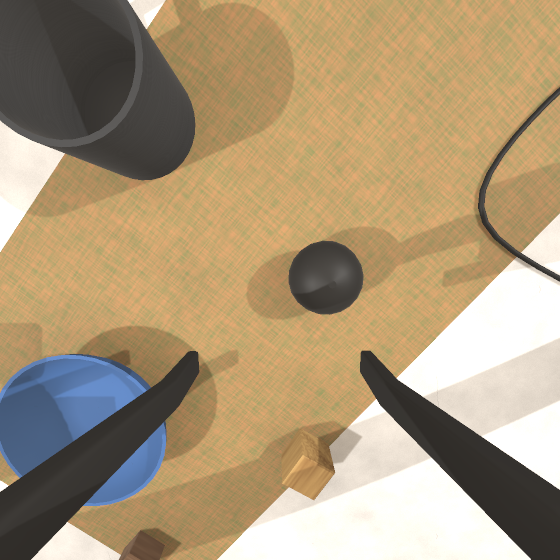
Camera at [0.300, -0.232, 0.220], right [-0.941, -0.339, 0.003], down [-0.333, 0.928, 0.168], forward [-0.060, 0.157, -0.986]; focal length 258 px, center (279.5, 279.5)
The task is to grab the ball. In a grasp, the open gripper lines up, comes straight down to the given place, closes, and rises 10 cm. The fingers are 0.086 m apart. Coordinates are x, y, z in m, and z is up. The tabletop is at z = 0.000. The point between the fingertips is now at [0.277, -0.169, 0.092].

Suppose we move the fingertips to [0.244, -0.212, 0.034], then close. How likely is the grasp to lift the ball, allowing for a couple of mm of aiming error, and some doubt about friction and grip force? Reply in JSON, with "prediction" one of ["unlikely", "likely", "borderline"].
{"prediction": "likely"}

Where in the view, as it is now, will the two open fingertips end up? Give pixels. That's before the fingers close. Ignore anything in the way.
[282, 287] and [399, 287]

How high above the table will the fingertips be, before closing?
0.034 m

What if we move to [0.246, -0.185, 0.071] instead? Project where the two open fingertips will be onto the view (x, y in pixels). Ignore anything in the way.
[266, 339] and [406, 338]

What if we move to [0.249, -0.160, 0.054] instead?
[251, 360] and [375, 359]

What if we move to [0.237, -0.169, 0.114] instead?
[268, 412] and [454, 411]

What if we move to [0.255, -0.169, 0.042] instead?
[249, 339] and [367, 338]

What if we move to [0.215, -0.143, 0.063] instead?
[289, 405] and [416, 404]

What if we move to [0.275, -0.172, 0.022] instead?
[228, 317] and [336, 317]

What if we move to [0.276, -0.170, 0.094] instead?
[199, 364] and [362, 363]

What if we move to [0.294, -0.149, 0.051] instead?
[185, 352] and [307, 351]
